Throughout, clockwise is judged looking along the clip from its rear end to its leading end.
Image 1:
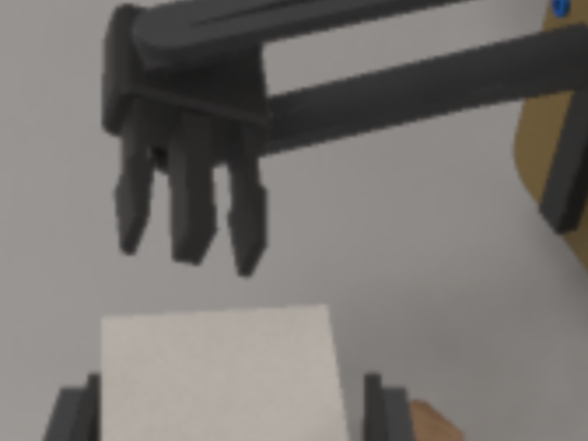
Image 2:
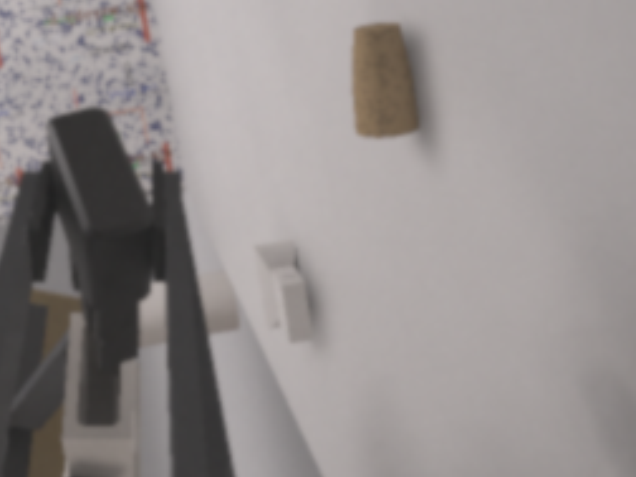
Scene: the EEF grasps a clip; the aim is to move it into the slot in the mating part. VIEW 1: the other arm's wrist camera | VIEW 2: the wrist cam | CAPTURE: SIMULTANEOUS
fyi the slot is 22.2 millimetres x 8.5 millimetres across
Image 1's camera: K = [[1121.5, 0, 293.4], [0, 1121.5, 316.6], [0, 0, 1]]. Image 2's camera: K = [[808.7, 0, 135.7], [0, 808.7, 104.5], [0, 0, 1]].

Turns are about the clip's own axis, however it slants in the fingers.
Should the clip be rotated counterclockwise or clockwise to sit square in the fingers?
Clockwise
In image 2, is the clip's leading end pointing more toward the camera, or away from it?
Away
